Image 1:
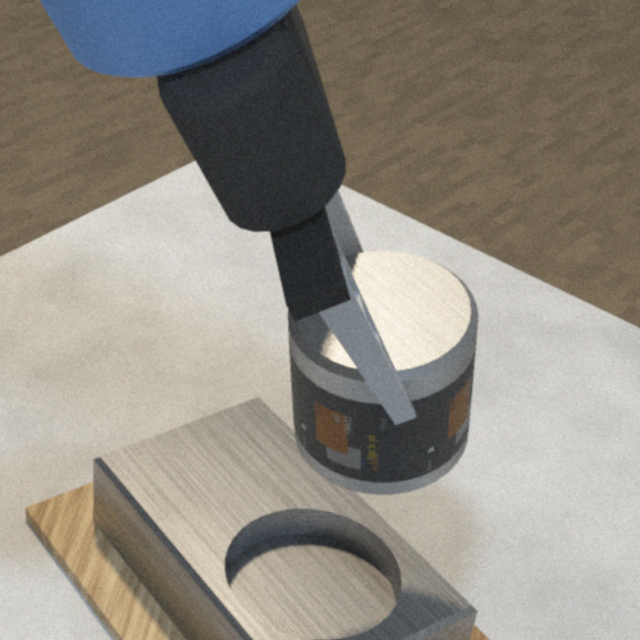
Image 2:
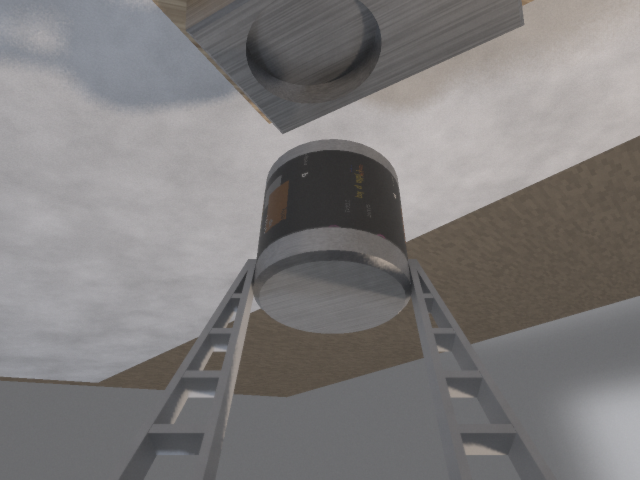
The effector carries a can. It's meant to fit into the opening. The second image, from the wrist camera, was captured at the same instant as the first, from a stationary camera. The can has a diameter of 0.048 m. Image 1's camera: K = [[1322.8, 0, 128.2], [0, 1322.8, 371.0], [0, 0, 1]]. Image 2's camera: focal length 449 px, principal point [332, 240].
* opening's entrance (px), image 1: [312, 570]
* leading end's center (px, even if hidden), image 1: [380, 431]
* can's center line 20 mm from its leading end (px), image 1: [380, 383]
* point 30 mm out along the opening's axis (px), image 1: [323, 500]
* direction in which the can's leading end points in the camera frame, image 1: [0.13, 0.69, 0.72]
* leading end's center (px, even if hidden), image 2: [332, 186]
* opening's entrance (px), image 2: [314, 53]
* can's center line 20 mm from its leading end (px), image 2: [332, 229]
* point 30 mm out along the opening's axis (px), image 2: [322, 108]
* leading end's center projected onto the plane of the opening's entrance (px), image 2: [316, 79]
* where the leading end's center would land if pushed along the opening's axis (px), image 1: [355, 568]
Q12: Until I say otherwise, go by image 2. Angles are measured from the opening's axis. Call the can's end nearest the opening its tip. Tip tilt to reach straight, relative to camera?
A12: 10° toward the camera.
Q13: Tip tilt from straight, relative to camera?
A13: 10° away from the camera.
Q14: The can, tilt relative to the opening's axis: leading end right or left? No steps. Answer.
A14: right
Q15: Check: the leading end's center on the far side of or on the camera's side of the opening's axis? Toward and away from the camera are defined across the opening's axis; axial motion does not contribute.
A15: far side
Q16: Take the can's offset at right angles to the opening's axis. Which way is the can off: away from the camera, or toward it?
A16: away
